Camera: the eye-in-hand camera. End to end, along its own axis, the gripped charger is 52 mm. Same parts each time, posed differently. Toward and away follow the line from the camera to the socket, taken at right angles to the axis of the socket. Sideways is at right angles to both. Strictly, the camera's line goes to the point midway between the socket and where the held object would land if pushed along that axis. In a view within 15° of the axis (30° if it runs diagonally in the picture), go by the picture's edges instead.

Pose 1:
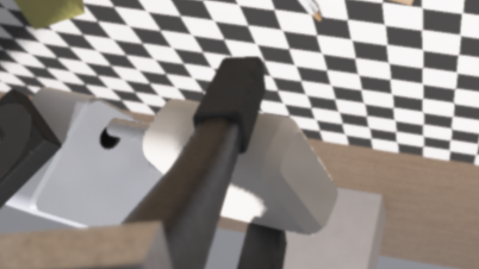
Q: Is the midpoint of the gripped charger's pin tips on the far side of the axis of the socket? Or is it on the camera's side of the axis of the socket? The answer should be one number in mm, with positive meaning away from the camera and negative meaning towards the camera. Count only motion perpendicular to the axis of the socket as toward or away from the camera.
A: -4.9
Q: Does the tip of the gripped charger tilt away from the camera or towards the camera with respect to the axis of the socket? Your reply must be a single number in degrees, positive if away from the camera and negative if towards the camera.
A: -4
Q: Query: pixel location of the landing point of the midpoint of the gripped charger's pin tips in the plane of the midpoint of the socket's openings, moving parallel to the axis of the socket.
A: (123, 143)

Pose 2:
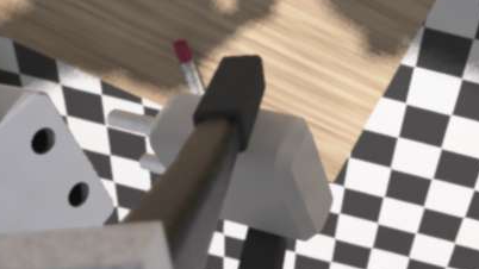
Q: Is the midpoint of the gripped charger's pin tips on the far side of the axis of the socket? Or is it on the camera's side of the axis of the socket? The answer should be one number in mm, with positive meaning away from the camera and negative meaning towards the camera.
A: 6.7
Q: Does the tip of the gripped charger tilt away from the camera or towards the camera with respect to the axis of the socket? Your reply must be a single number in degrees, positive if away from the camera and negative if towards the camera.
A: -4
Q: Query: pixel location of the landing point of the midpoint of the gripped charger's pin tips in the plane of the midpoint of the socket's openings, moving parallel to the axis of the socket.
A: (95, 133)

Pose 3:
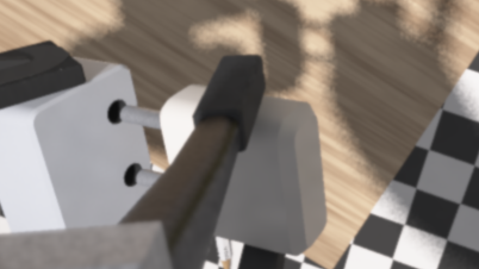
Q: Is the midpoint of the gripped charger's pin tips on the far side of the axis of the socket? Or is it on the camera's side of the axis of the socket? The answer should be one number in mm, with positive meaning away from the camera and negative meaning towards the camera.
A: 0.0
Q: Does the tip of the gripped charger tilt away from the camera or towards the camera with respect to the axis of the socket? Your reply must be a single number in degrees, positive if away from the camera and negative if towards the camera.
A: 0
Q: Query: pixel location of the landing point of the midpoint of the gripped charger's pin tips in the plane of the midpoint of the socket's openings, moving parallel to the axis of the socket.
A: (125, 144)

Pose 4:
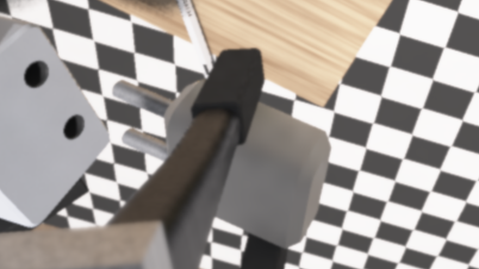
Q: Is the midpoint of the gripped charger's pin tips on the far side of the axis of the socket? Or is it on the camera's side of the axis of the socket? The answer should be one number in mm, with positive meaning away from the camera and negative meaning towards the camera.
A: 6.0
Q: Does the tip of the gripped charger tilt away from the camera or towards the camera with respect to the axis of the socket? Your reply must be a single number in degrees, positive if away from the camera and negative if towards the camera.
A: -13
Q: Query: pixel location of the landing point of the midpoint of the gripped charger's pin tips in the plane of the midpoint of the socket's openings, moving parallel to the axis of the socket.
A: (77, 101)

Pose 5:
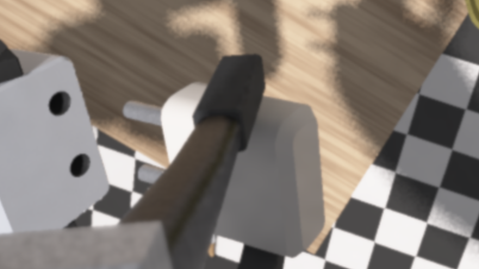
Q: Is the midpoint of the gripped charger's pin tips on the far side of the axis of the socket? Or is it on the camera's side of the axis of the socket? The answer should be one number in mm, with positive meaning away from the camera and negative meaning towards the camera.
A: 4.0
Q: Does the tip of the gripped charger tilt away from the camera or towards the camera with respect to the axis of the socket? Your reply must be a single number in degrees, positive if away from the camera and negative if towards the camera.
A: 1
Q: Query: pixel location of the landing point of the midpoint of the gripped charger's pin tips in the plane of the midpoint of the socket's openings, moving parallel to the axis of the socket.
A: (84, 130)

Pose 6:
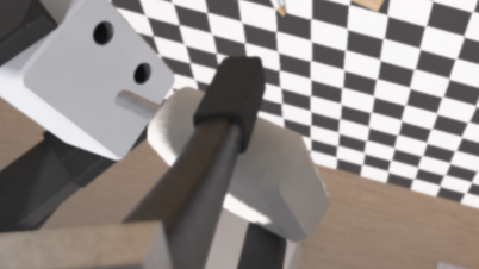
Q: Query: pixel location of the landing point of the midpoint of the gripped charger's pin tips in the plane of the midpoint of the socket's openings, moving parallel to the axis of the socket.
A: (105, 106)

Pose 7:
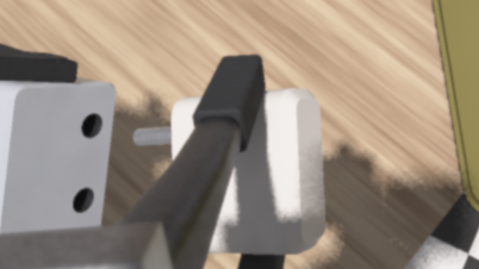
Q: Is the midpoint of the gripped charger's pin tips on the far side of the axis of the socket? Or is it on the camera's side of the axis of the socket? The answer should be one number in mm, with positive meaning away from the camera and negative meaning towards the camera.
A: 7.9
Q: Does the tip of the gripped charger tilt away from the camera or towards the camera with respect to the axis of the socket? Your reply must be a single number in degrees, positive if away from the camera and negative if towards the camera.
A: 7
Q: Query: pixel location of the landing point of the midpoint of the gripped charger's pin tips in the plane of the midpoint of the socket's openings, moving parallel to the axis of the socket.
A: (110, 167)

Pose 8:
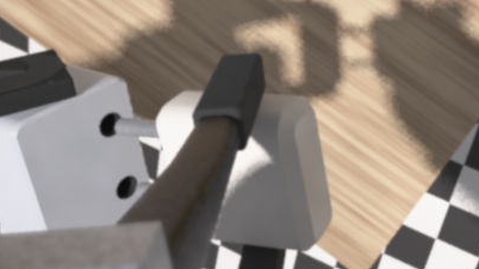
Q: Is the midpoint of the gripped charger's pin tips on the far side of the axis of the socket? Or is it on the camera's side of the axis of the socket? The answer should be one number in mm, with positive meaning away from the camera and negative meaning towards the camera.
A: 0.4
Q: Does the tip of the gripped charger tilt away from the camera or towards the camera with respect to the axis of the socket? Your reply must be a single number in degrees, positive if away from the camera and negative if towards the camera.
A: -5
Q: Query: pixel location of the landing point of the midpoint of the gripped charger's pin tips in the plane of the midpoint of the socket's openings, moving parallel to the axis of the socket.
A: (120, 155)
